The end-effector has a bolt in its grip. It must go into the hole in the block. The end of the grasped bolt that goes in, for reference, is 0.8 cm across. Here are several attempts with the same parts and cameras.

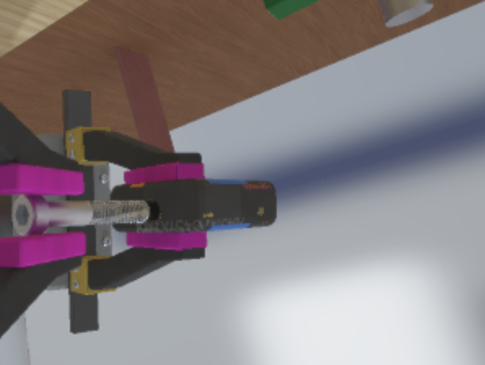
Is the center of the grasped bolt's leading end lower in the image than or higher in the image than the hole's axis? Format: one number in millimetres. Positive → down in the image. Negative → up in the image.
0
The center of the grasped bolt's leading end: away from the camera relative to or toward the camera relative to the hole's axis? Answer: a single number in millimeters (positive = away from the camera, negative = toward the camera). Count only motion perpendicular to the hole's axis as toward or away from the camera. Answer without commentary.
0
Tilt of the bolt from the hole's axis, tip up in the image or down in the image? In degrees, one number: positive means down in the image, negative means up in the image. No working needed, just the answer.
0
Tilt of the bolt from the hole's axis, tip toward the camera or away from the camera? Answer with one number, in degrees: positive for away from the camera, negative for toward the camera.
0
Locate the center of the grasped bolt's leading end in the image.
(141, 211)

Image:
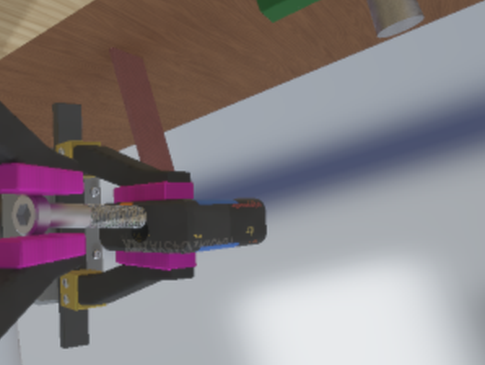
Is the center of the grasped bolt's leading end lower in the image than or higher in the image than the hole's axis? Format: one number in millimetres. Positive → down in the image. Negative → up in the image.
-5
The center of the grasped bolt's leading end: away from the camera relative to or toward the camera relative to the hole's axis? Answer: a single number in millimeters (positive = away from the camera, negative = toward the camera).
-1
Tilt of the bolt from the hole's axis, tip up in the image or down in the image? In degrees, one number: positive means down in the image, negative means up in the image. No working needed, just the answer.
2
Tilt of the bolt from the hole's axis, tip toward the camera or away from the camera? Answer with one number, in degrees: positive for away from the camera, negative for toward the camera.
2
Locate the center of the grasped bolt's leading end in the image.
(138, 217)

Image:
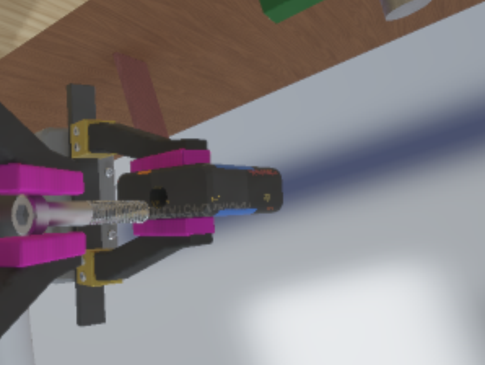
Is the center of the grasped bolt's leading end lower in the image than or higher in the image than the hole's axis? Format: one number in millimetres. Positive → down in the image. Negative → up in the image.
5
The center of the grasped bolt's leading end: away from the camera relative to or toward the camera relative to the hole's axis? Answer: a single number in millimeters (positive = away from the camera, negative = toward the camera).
1
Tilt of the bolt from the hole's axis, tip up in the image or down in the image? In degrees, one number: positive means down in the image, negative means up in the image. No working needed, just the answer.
0
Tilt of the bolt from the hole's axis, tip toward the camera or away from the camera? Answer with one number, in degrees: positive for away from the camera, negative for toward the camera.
0
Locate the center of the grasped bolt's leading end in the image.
(141, 211)

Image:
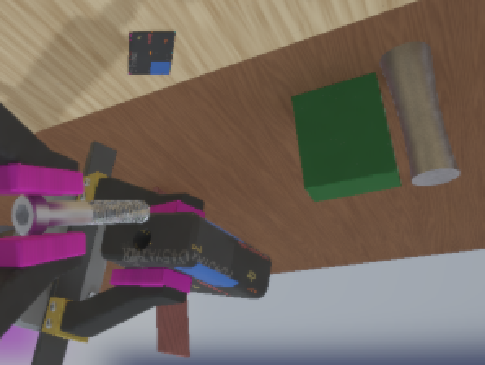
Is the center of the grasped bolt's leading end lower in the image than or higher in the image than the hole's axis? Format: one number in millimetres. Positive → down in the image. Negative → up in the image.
-9
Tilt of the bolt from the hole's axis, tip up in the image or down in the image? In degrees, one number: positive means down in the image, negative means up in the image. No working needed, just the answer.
-20
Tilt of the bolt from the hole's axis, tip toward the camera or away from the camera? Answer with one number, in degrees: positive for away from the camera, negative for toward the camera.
9
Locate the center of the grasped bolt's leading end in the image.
(141, 211)

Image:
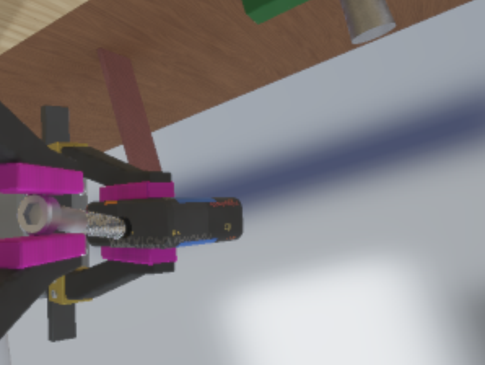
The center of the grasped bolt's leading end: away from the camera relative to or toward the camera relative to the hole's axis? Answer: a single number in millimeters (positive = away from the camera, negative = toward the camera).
-3
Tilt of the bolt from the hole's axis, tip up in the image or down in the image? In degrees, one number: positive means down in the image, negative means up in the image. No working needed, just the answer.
6
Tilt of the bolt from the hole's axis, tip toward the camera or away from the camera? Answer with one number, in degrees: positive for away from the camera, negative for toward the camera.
16
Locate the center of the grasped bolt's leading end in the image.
(116, 228)

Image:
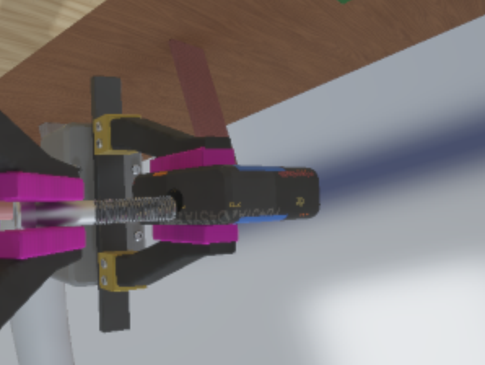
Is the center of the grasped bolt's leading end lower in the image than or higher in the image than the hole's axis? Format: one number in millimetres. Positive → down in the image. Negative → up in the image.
2
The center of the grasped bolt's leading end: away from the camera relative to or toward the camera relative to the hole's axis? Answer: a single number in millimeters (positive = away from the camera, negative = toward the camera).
0
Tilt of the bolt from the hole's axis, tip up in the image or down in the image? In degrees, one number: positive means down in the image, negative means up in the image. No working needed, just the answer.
-1
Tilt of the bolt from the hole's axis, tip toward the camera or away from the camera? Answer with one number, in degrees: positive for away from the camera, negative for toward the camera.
-20
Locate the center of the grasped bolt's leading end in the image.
(171, 208)

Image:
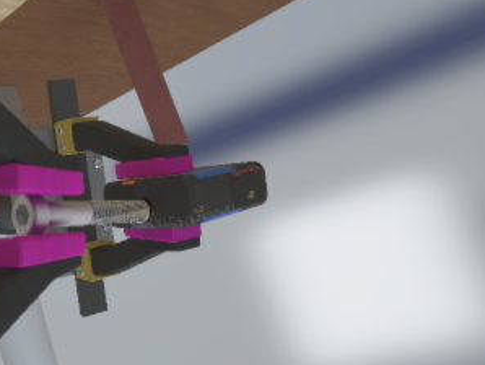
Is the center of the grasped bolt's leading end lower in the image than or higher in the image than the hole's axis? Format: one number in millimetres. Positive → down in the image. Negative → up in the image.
1
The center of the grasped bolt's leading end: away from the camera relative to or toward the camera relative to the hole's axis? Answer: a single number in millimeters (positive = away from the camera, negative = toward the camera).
-5
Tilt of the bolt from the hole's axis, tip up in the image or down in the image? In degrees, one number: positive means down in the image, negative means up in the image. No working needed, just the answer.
8
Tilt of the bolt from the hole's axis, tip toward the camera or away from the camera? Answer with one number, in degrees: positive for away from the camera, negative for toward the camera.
2
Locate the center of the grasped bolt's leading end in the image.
(141, 211)
